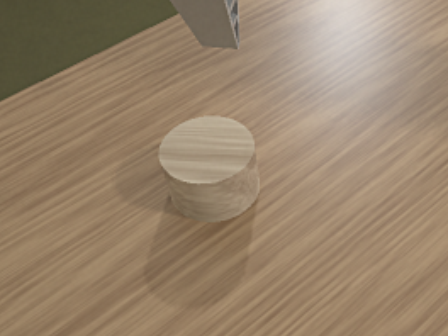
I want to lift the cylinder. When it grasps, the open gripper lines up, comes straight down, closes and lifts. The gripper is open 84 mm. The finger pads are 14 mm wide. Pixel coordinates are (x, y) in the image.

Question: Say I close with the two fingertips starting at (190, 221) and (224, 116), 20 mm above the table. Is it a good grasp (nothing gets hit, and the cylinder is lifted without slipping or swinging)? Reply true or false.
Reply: true
